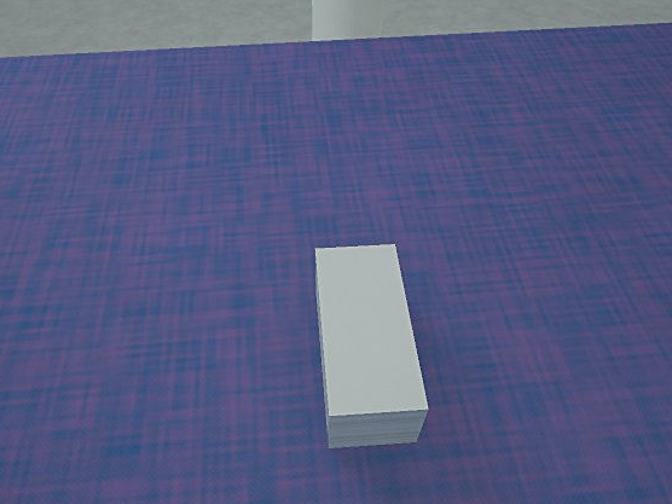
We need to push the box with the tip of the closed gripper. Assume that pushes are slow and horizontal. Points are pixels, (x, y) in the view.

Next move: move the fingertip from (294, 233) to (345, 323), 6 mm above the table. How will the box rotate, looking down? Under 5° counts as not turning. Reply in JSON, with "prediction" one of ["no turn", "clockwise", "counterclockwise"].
{"prediction": "no turn"}
